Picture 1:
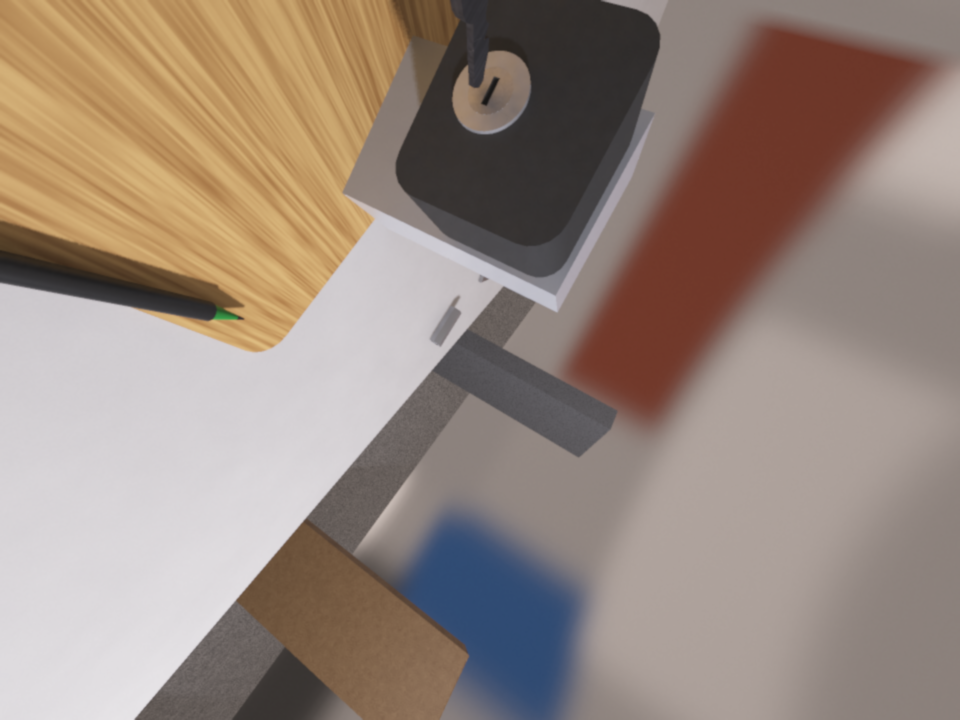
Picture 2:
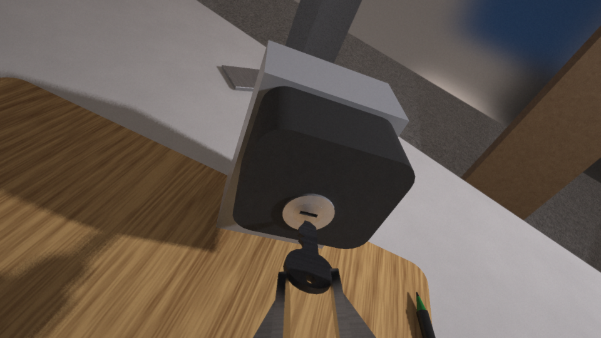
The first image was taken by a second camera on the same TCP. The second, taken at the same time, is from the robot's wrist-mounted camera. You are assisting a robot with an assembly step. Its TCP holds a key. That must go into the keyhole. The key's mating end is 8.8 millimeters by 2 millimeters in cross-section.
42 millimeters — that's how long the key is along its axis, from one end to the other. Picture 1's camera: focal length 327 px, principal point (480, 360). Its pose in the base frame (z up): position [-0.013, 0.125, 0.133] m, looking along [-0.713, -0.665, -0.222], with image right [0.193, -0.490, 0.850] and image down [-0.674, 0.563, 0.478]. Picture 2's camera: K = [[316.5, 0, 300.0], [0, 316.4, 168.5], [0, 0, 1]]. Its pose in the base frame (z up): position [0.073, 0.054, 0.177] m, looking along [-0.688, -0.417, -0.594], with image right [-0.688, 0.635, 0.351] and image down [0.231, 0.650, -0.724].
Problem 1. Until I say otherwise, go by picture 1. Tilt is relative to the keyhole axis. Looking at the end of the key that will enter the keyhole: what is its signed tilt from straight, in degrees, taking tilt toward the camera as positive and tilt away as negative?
-5°

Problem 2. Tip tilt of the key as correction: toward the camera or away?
As correction, the tip should be tilted 5° toward the camera.

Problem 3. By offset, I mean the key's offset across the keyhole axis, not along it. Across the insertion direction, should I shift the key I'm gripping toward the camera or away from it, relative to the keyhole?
I should shift it toward the camera.

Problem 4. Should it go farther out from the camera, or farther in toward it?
Farther in toward the camera, 2 mm.

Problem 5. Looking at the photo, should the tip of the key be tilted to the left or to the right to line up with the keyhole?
To the right.

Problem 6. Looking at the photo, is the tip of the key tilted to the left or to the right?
To the left.

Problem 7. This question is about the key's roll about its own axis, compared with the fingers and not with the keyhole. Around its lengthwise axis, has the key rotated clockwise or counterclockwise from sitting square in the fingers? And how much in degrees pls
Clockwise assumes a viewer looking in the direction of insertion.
clockwise, 24°
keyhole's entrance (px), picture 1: (490, 91)
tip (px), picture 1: (478, 82)
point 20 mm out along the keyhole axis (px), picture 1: (473, 28)
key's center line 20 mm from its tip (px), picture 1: (478, 14)
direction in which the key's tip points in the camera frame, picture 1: [0.00, 0.00, 1.00]
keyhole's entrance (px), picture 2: (308, 214)
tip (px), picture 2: (306, 222)
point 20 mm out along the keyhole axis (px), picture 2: (311, 249)
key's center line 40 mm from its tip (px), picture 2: (309, 286)
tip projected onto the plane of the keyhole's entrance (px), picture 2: (306, 218)
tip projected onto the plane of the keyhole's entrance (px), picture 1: (480, 88)
